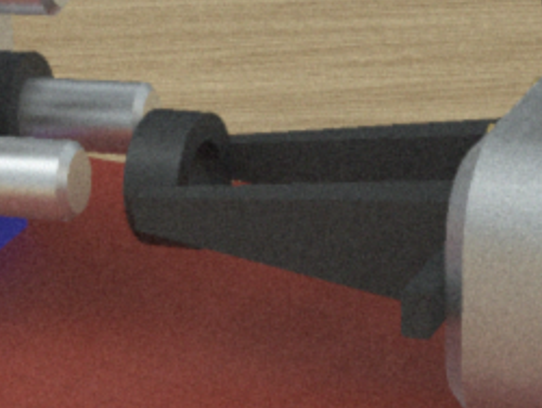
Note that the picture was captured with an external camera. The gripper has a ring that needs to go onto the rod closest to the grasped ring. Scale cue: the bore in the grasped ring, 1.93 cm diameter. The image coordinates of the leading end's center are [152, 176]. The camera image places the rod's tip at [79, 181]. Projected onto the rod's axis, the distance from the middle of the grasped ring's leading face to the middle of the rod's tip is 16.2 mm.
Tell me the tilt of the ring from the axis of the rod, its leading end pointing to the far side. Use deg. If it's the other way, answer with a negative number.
+5

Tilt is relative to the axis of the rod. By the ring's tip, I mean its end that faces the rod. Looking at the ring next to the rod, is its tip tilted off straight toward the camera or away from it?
Its tip is tilted off away from the camera.

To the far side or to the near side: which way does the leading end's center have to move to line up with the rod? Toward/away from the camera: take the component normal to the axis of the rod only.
near side

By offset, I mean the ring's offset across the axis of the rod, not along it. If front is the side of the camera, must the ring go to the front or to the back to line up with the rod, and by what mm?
To the front, 5.3 mm.

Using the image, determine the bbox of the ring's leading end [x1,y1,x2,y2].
[122, 108, 181, 244]

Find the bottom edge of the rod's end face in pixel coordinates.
[77, 213]

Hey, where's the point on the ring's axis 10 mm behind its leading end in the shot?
[191, 180]

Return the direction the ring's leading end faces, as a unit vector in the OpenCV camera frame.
[-0.90, -0.14, 0.41]

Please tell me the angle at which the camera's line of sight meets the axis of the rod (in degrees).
67°

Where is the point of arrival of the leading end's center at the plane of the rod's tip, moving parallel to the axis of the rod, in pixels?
[88, 172]

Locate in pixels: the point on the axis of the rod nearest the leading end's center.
[144, 186]

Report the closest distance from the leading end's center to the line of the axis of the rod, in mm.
5.8 mm
